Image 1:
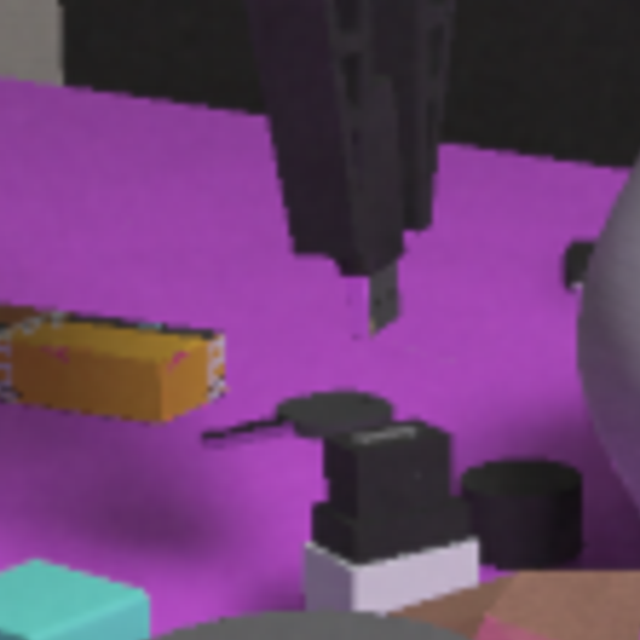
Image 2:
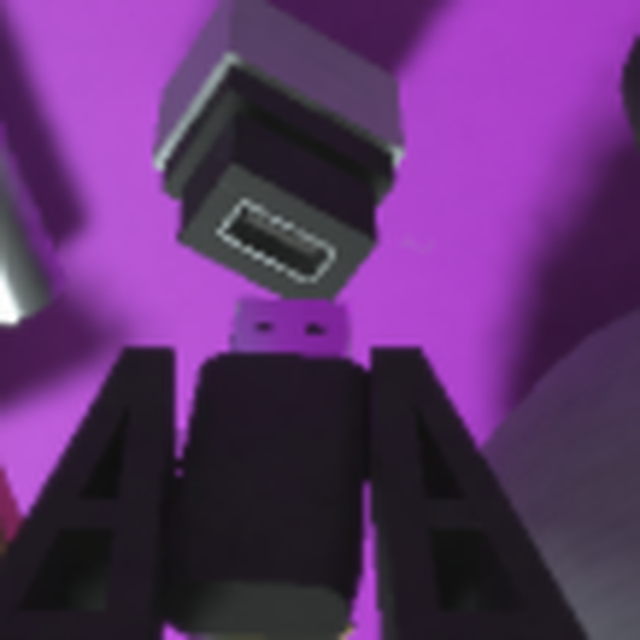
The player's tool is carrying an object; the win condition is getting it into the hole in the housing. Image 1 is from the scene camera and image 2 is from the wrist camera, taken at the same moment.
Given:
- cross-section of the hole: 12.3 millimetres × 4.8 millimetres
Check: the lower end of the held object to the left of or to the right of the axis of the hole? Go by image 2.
Right

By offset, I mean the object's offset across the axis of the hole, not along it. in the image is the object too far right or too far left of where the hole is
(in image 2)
too far right

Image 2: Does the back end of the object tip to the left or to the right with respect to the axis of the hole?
Left

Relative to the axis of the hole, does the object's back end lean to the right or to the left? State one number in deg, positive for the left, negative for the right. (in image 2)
+4

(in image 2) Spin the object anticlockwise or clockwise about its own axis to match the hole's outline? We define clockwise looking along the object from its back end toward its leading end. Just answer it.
Clockwise

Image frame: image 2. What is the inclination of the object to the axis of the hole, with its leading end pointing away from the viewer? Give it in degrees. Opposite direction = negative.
0

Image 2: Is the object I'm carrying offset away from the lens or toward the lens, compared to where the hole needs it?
It's offset toward the lens.

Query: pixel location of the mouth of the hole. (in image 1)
[387, 435]

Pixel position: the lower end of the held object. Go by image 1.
[375, 326]

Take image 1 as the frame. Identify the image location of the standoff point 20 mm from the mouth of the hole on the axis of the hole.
[385, 329]

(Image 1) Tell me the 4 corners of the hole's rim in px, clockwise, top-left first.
[351, 437], [410, 426], [423, 432], [365, 444]

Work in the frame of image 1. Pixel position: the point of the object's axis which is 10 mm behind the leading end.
[372, 274]

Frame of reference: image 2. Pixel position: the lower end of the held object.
[293, 316]

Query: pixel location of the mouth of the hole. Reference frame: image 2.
[277, 243]

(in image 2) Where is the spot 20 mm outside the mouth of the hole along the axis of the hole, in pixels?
[276, 340]

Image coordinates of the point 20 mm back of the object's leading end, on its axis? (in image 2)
[279, 430]

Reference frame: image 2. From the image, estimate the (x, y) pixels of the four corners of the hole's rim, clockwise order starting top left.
[243, 203], [333, 252], [311, 281], [221, 233]

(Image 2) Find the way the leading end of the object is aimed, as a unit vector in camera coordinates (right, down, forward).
[0.08, -0.52, 0.85]

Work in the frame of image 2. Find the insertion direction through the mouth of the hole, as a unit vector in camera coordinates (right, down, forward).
[0.01, -0.53, 0.85]

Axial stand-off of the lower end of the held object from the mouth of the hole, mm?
20 mm

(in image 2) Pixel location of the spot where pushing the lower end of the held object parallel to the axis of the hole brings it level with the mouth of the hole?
[293, 221]

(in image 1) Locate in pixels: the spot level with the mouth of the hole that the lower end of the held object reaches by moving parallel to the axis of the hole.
[377, 430]
